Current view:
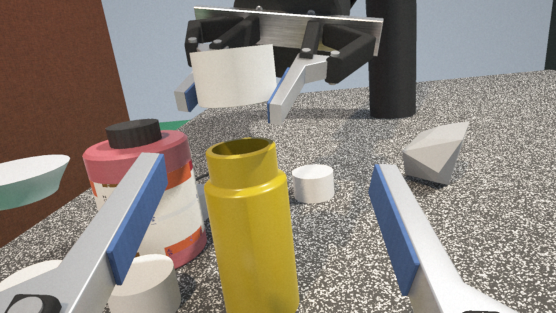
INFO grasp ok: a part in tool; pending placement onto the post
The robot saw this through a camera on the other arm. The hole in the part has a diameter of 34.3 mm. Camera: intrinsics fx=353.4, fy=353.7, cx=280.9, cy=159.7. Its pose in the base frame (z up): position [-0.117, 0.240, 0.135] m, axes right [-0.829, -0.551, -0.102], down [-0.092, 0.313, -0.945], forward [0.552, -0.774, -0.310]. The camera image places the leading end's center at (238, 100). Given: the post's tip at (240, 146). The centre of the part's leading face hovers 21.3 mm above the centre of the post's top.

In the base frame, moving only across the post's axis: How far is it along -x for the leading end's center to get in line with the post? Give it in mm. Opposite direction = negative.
0.2
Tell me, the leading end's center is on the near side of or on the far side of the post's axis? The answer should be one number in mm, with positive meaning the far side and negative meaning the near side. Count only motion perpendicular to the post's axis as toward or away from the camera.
2.7
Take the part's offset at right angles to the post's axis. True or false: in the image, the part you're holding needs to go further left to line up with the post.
True
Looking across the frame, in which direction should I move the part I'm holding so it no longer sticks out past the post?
To the left.
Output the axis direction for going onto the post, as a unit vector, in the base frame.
[0.00, 0.00, -1.00]
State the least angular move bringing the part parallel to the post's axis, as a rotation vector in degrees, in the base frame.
[0, 0, 0]
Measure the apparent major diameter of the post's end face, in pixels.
68 px
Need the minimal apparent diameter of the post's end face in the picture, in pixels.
18 px
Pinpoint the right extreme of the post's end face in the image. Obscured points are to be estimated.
(273, 141)
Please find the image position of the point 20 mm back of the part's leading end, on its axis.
(232, 56)
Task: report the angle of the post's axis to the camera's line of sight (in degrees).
75°
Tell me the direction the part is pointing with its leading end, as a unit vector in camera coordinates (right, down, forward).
[0.10, 0.95, 0.31]
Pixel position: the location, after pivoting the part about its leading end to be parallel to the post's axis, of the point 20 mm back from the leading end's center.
(232, 56)
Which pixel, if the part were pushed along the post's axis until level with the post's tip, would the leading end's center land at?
(244, 144)
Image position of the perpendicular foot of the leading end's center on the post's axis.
(234, 101)
